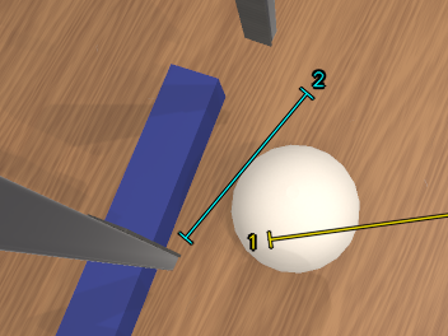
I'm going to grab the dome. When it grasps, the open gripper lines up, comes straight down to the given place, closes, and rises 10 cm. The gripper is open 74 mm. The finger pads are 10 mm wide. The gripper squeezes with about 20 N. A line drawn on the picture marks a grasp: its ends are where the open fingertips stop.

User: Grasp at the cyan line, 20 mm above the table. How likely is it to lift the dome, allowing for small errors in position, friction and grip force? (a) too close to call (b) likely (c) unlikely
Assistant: c
